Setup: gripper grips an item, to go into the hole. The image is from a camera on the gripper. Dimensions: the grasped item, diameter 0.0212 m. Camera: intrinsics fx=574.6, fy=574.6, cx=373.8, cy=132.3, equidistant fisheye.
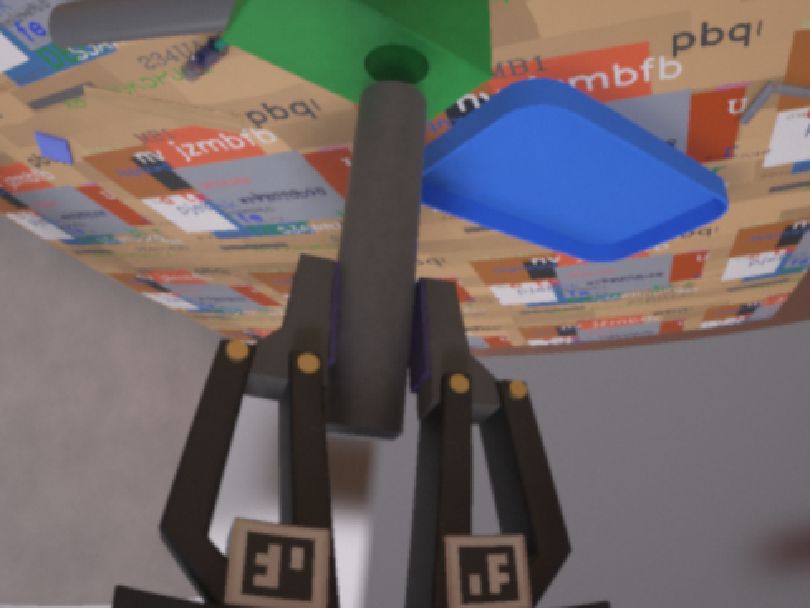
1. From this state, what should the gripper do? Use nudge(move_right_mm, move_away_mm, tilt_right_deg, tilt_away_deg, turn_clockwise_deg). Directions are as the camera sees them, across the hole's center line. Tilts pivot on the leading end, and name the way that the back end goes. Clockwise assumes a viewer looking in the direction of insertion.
nudge(0.0, 0.0, 0, 0, 0)
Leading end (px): (393, 97)
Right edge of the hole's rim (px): (429, 69)
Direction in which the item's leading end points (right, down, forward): [0.10, -0.83, 0.55]
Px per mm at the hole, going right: 3.1
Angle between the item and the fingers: 20.4°
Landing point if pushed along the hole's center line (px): (396, 66)
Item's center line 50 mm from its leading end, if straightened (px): (378, 245)
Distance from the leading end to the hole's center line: 0.0 cm
